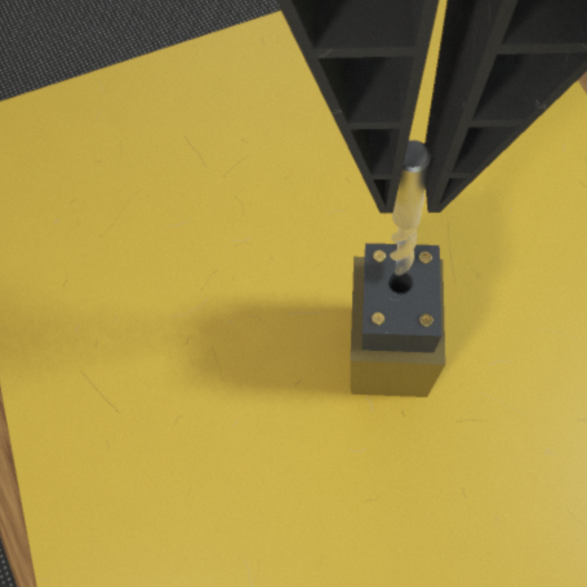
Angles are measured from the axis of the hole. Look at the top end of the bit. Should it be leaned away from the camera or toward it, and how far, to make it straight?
Away from the camera, 5.9 degrees
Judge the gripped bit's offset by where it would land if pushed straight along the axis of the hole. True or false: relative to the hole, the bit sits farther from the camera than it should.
True
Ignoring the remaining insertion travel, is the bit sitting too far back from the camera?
Yes.
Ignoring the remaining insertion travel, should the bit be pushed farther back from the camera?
No.
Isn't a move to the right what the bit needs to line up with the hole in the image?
Yes
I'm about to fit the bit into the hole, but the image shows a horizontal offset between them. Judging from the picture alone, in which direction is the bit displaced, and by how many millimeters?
Left, 1 mm.
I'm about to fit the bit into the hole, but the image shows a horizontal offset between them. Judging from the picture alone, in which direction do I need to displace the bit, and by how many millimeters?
Right, 1 mm.
